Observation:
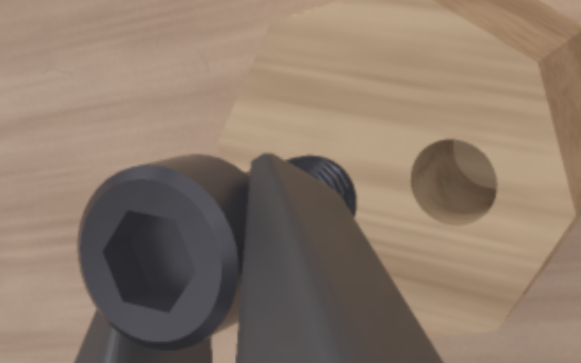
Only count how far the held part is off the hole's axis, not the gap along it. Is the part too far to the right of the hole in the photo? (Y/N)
N
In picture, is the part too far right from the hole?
No
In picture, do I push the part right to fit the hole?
Yes
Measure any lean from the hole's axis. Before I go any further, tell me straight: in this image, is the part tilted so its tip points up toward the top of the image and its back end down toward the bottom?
No
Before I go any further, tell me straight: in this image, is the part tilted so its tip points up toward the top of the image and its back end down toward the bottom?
No
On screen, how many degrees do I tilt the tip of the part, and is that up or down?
8°, up
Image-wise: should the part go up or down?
Down
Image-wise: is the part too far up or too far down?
Too far up
